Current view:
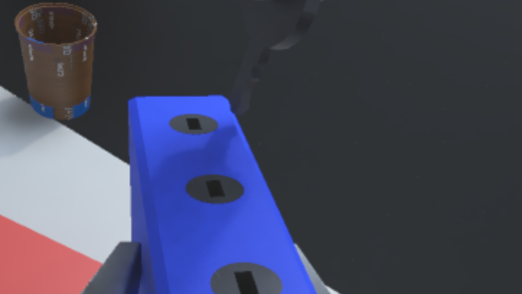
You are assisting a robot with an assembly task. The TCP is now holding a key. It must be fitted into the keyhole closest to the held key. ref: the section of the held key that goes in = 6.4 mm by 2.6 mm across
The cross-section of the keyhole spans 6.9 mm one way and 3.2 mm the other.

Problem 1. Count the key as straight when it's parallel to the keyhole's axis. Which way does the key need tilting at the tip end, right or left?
Right

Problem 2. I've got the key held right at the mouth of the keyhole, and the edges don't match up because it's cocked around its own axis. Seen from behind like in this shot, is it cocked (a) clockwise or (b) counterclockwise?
b

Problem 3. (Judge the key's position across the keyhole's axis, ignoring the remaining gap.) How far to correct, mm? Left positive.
10.4 mm

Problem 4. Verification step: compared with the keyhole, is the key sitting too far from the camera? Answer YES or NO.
YES

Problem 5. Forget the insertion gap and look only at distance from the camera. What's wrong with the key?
Too far from the camera.
